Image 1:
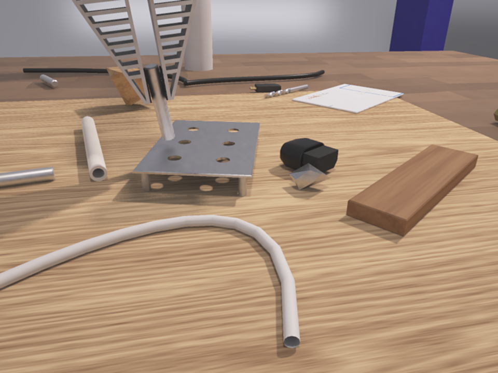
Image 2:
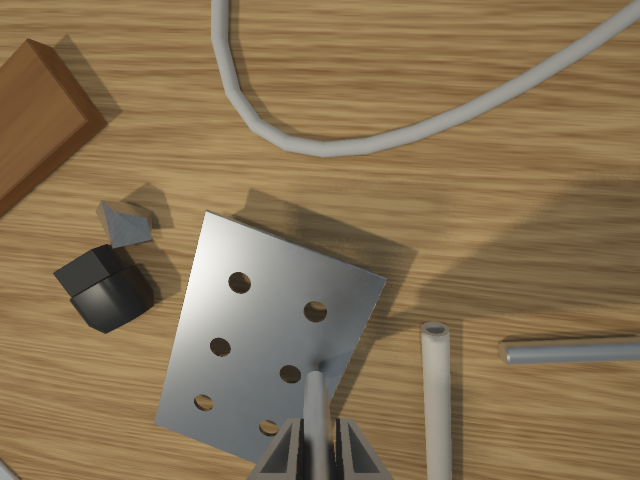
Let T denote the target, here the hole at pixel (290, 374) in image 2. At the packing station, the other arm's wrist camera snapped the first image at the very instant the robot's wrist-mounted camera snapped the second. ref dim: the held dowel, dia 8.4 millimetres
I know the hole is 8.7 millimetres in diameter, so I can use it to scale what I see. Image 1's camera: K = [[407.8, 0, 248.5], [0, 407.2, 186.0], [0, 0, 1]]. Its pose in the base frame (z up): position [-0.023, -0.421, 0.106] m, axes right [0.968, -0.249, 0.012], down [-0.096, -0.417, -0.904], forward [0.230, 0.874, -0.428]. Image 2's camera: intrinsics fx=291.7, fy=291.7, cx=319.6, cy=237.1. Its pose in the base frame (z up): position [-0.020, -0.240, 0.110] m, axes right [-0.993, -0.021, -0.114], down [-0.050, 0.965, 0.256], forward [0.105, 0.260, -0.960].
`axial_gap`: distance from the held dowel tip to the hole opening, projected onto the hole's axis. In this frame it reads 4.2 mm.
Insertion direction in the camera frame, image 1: [-0.01, 0.90, 0.43]

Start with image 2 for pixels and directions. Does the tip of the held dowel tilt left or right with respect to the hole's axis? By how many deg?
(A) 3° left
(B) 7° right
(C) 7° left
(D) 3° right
C

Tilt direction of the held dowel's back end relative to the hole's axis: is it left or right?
Right
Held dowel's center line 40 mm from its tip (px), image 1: [154, 79]

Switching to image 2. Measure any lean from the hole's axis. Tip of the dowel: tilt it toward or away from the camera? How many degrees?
Toward, 10°

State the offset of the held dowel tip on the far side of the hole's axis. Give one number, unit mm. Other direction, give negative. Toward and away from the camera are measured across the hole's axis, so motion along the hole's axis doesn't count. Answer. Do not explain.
-4.0

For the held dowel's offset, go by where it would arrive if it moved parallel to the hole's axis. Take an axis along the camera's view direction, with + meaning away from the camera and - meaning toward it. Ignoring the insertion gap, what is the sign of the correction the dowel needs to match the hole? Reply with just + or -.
+
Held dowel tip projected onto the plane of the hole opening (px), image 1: [169, 144]
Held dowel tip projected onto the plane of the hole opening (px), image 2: [316, 372]
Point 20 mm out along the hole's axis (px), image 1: [183, 113]
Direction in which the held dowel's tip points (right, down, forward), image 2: [-0.05, -0.13, 0.99]
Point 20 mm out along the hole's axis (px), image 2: [277, 417]
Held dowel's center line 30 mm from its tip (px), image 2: [318, 447]
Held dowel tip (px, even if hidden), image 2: [315, 380]

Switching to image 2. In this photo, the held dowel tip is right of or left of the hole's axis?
Right
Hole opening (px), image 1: [184, 142]
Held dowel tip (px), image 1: [168, 138]
